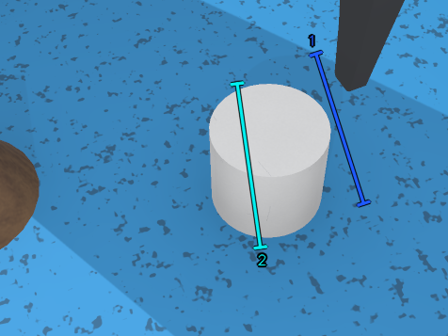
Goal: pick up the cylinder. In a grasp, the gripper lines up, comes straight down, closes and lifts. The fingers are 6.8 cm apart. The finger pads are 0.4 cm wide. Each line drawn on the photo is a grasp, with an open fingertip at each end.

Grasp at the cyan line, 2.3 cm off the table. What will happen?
It's held firmly, and lifts cleanly.
